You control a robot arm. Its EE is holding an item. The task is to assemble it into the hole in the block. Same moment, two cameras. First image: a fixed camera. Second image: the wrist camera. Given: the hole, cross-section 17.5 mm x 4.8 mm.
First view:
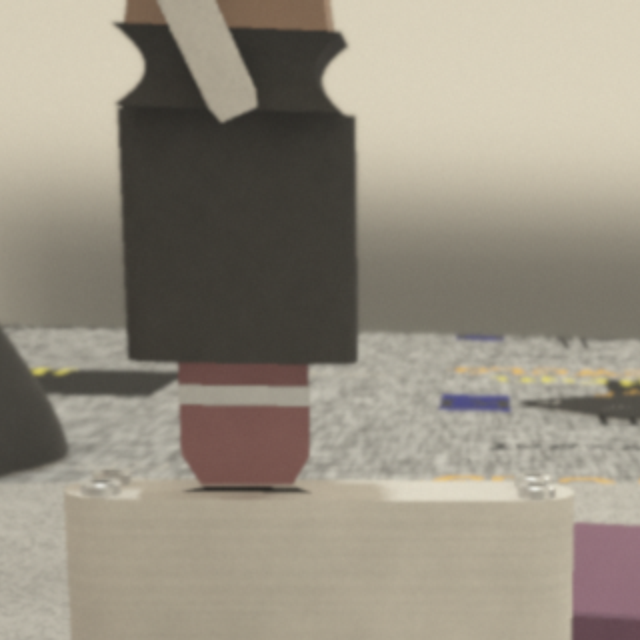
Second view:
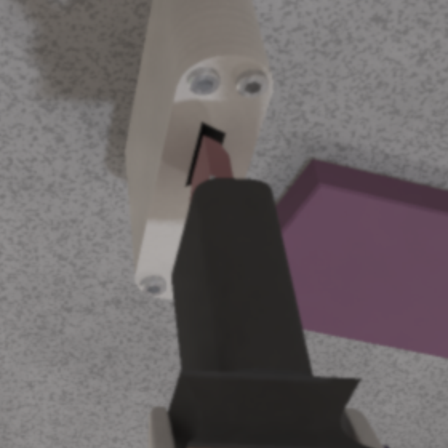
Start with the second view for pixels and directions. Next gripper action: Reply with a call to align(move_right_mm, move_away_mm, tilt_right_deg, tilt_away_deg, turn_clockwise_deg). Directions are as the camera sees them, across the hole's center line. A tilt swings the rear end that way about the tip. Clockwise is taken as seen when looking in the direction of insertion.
align(0.0, 0.0, 0, 0, 0)
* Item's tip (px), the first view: (248, 482)
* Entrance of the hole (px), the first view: (248, 489)
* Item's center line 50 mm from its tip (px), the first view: (238, 100)
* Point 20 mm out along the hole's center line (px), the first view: (244, 341)
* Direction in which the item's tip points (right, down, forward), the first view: [-0.03, 0.97, 0.24]
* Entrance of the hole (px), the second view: (206, 156)
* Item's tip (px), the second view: (206, 159)
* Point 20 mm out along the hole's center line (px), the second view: (221, 249)
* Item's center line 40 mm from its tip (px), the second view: (240, 368)
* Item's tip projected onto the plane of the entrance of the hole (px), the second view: (206, 156)
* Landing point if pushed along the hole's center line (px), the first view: (248, 489)
